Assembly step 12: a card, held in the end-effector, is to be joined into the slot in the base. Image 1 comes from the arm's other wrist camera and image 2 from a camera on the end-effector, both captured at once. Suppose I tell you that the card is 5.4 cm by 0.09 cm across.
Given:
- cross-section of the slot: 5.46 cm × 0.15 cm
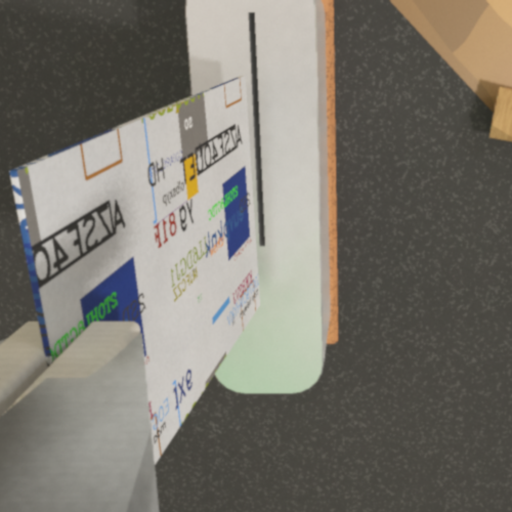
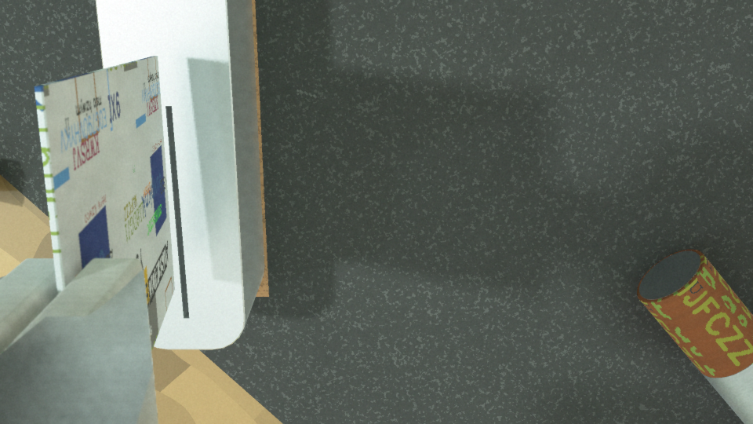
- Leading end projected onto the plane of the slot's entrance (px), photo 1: (257, 188)
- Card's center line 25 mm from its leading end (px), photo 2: (147, 201)
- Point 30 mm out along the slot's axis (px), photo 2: (141, 261)
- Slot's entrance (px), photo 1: (257, 135)
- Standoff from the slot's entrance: 10 mm
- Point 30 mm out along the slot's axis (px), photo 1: (235, 154)
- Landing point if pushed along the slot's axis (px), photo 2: (175, 166)
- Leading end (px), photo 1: (251, 196)
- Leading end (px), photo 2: (164, 176)
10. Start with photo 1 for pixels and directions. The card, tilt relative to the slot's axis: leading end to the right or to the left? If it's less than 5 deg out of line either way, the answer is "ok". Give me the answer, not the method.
Right
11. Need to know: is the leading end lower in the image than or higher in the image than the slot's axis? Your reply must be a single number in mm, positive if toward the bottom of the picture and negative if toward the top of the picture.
13
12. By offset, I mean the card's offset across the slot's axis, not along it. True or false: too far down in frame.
True
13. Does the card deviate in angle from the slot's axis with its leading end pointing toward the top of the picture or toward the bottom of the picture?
Up
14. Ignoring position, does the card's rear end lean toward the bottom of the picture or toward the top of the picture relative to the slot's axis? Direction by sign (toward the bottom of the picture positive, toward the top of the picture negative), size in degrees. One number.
3.8
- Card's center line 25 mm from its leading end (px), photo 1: (216, 231)
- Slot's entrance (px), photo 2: (177, 216)
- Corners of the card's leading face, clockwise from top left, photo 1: (241, 82), (245, 82), (260, 299), (256, 299)
